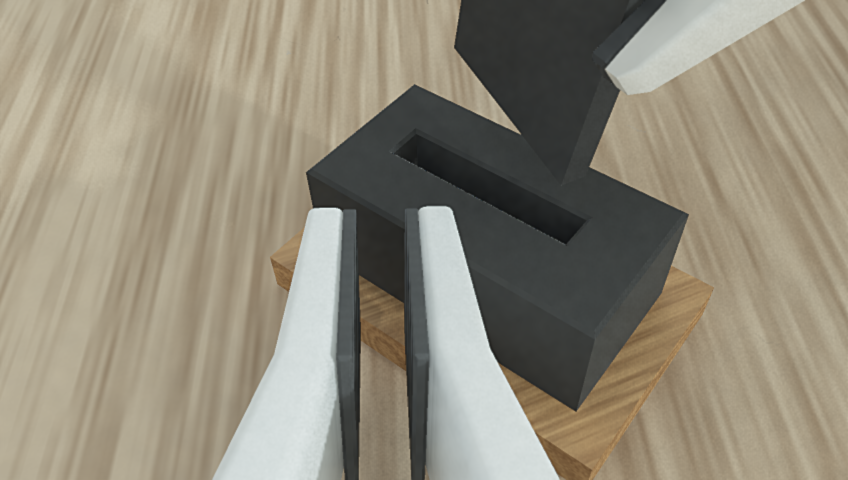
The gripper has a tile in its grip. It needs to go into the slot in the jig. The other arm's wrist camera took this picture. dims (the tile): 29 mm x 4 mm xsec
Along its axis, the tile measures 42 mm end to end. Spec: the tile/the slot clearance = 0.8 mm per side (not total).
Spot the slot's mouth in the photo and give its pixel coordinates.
(486, 182)

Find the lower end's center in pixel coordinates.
(515, 109)

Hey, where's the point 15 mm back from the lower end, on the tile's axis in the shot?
(537, 24)

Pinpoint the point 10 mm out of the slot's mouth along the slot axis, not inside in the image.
(488, 131)

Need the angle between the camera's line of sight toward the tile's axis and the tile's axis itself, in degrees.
46 degrees

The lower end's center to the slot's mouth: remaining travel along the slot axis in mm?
9 mm

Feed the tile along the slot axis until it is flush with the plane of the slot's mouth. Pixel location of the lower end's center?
(511, 156)

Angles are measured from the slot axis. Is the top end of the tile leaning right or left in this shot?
Right.

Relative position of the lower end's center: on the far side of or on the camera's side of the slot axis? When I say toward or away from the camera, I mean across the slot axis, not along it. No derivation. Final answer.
Far side

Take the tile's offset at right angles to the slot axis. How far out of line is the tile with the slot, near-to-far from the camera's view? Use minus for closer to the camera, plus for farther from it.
+6 mm

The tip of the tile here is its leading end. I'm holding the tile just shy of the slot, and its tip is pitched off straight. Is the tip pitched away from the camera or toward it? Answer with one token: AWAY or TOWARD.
AWAY

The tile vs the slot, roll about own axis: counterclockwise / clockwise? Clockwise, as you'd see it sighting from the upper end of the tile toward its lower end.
Clockwise

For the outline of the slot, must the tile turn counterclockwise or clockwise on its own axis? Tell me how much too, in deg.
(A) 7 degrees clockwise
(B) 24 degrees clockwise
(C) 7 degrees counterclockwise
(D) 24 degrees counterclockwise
D
